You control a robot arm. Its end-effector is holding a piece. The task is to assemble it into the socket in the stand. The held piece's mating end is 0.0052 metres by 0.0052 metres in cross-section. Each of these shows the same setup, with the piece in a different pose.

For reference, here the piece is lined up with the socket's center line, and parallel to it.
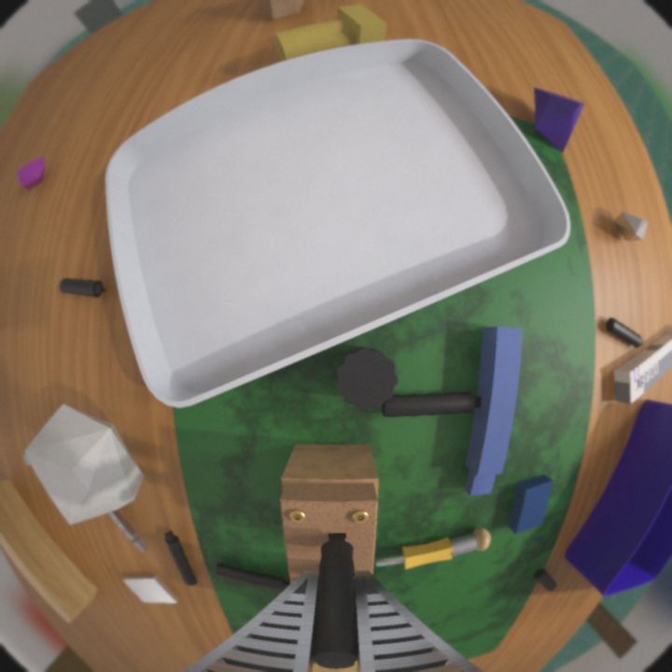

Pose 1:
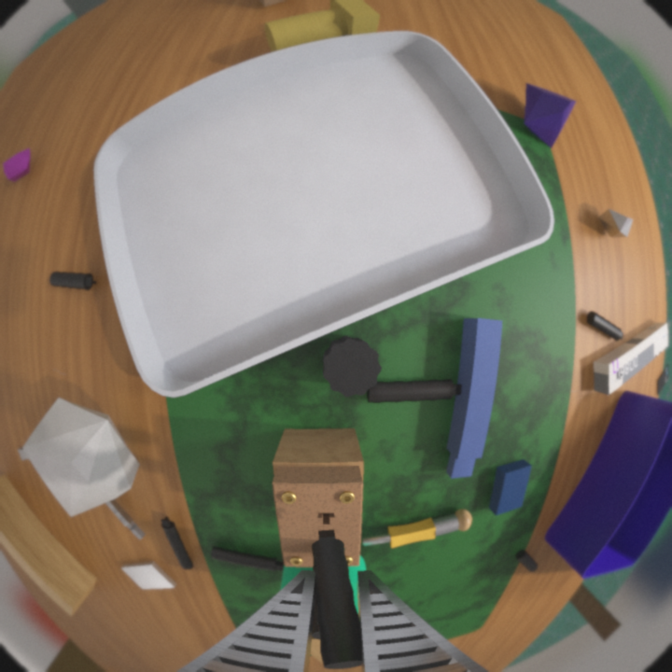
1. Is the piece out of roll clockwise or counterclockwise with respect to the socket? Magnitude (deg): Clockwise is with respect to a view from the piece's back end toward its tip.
0.0°

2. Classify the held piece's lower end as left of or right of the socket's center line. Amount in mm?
0.0 mm

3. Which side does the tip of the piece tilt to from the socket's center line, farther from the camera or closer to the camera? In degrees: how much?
Closer, 5.7°
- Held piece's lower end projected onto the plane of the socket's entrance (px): [326, 516]
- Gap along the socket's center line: 10.4 mm

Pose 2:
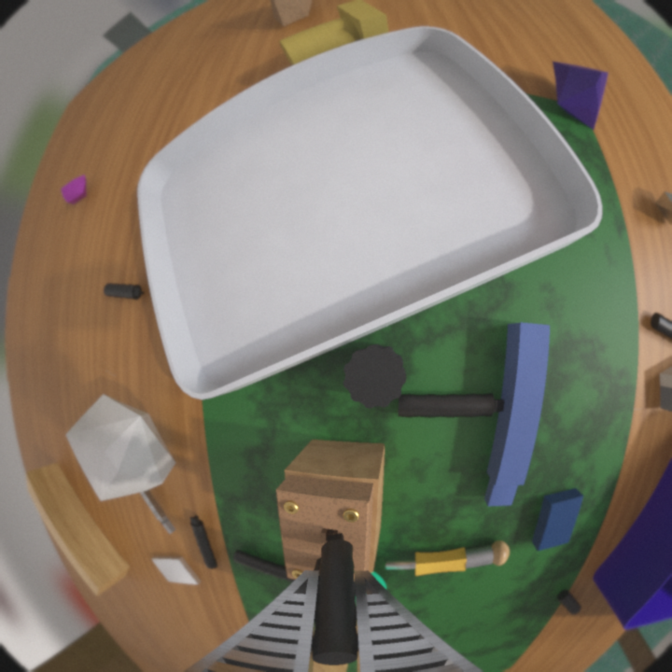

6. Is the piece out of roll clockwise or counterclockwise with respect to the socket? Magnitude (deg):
Counterclockwise, 18.1°

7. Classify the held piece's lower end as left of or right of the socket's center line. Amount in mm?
Right, 3.0 mm

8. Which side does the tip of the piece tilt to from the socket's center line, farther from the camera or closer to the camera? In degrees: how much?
Farther, 3.4°
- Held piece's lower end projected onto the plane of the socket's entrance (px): [337, 538]
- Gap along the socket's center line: 0.6 mm

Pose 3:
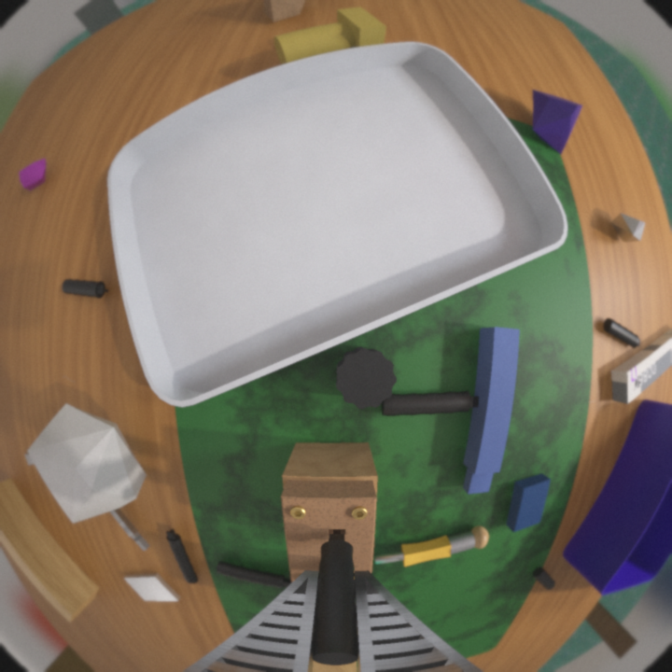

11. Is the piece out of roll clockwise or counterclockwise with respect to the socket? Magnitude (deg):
0.0°

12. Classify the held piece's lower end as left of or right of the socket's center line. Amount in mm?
0.0 mm

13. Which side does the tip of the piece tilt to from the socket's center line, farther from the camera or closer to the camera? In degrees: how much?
Closer, 0.2°
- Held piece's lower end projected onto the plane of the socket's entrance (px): [337, 534]
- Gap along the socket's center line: 2.5 mm

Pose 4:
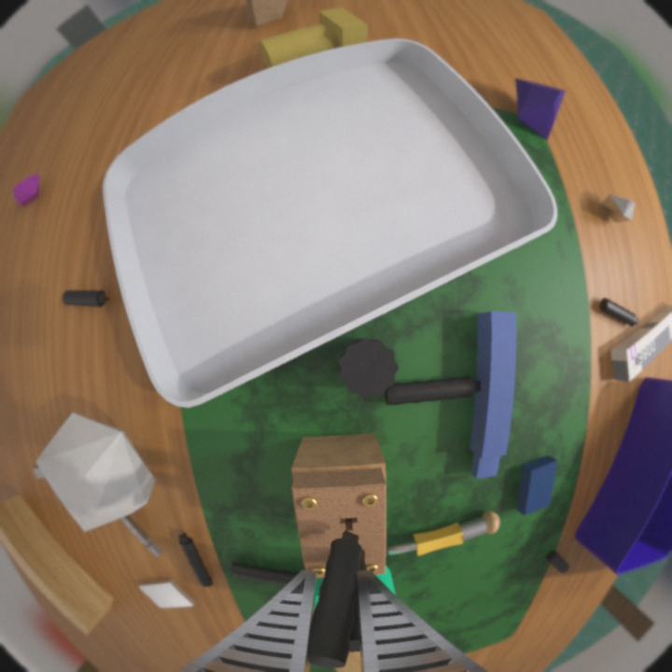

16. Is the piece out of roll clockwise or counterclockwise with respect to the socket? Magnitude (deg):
Clockwise, 33.5°

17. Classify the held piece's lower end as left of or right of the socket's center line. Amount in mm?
Left, 0.4 mm

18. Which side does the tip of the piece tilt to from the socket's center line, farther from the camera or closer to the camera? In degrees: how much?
Closer, 4.8°
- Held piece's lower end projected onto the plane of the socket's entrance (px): [347, 527]
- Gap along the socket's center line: 5.2 mm

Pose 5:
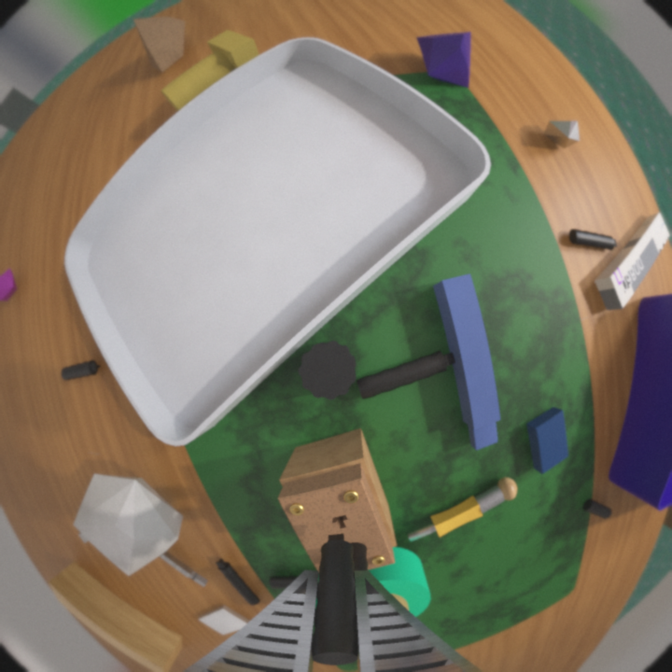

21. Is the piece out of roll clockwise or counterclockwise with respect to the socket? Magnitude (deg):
Clockwise, 9.5°

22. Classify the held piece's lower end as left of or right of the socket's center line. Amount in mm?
Left, 0.7 mm

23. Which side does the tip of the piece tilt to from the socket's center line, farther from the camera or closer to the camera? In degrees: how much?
Farther, 0.9°
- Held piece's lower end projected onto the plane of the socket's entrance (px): [338, 524]
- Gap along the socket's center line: 8.7 mm

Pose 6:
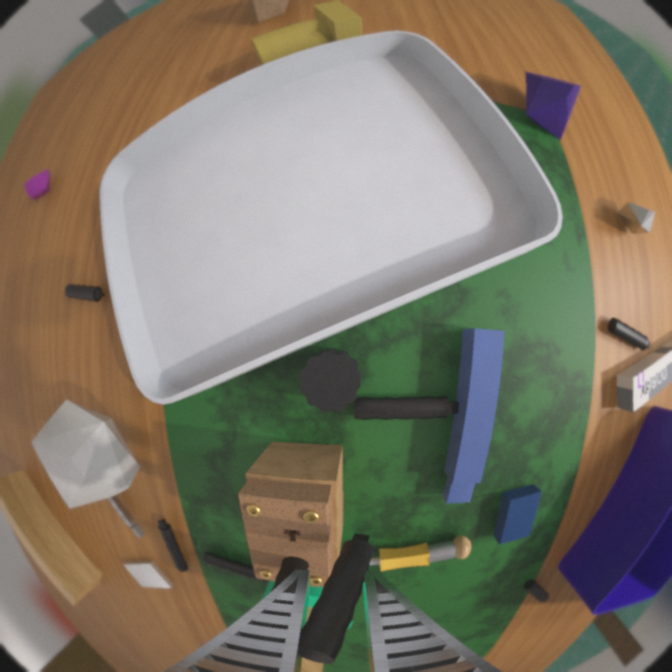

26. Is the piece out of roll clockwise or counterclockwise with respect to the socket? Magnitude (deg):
0.0°

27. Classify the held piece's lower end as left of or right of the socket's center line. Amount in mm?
Right, 23.6 mm

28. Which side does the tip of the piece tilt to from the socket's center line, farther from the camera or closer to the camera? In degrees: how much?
Closer, 2.2°
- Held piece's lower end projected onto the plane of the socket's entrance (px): [361, 535]
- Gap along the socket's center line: 1.9 mm

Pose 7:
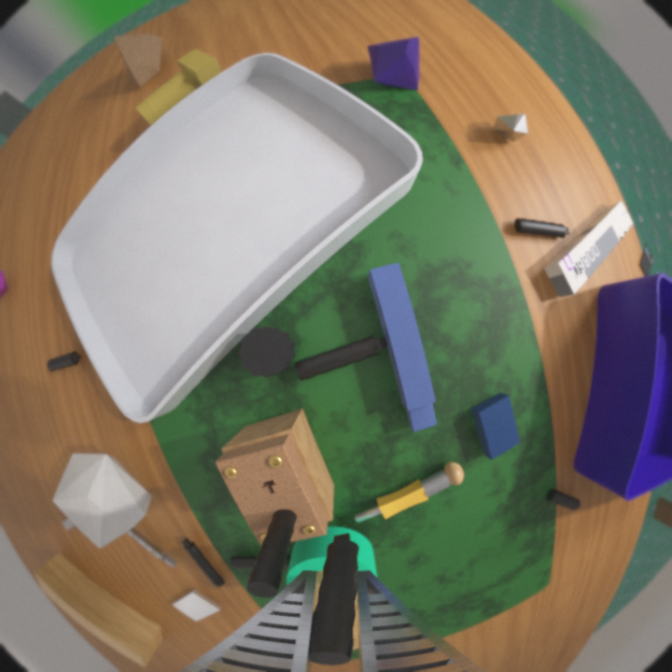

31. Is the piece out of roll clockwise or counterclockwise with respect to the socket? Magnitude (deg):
Clockwise, 0.5°

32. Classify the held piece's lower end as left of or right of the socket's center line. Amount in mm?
Right, 30.3 mm

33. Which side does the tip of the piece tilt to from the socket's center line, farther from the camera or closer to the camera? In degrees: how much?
Closer, 1.3°
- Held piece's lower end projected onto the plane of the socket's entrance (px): [343, 507]
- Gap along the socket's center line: 20.4 mm
